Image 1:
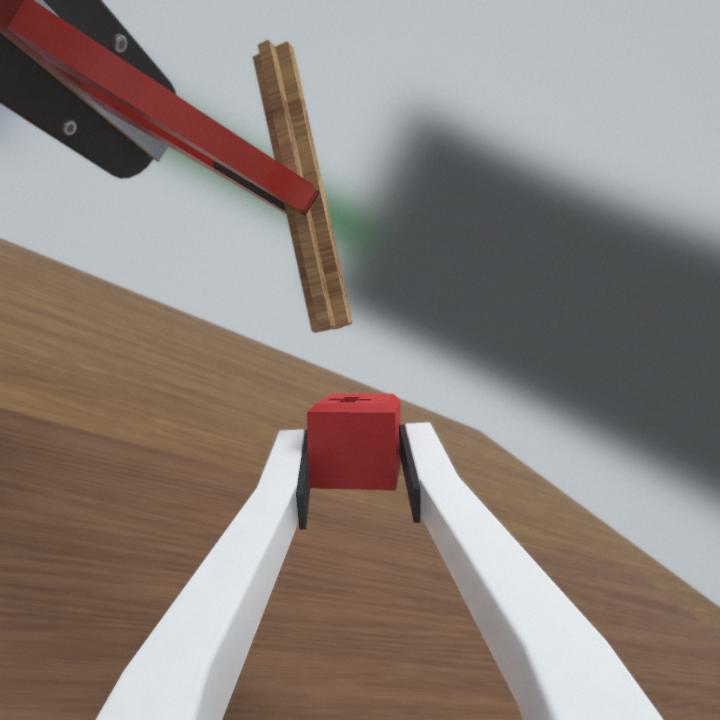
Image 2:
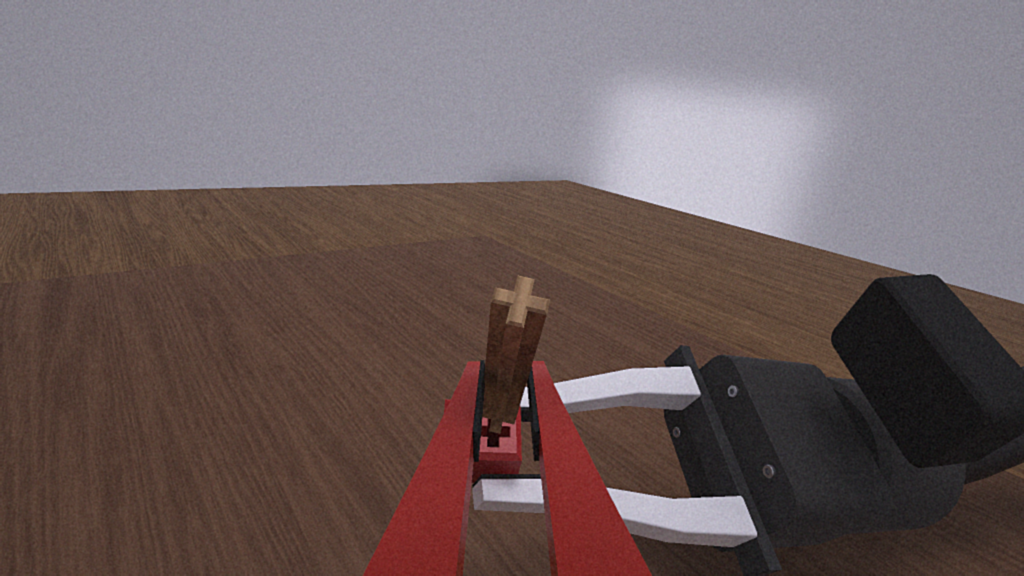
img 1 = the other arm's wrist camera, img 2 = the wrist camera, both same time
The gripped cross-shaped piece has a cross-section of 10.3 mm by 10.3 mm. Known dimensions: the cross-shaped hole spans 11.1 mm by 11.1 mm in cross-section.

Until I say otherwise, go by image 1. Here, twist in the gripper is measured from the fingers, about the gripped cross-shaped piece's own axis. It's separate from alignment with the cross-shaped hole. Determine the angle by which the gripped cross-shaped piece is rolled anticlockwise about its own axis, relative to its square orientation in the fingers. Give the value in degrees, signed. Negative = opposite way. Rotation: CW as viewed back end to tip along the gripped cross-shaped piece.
-13
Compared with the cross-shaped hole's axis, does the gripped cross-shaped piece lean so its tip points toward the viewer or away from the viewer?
toward
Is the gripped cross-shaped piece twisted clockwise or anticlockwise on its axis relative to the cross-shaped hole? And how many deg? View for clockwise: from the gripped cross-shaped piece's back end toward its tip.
clockwise, 12°
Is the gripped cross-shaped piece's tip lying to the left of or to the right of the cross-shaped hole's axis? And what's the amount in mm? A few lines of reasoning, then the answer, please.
Tip at (332, 328), cross-shaped hole at (349, 399)
Gap along the axis ≈ 18.3 mm
Pushed straight in, it lands at (333, 399)
Its miss has a component of 16.1 px to the left
Scale that way ≈ 3.87 px/mm
Offset = 16.1 / 3.87 = 4.2 mm
Final answer: left, 4.2 mm
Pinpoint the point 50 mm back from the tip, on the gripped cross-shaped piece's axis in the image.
(291, 138)
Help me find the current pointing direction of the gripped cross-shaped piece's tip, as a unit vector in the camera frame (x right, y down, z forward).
[0.21, 0.98, 0.00]
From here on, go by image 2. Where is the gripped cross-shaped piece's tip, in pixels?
(498, 416)
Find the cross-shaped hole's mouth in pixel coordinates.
(493, 431)
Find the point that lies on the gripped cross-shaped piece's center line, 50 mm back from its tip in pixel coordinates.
(511, 350)
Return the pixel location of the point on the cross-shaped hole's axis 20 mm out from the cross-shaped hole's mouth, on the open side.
(498, 400)
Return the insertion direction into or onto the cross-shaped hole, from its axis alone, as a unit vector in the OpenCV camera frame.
[-0.09, 0.66, 0.74]
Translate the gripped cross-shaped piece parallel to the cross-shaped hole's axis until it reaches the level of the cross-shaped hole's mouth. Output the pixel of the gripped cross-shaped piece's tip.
(494, 443)
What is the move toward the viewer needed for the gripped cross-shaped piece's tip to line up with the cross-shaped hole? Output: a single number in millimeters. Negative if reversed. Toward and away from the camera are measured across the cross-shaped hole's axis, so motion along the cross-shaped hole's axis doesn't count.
-4.1
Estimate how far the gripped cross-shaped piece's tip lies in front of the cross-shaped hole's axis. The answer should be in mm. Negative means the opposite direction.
4.1
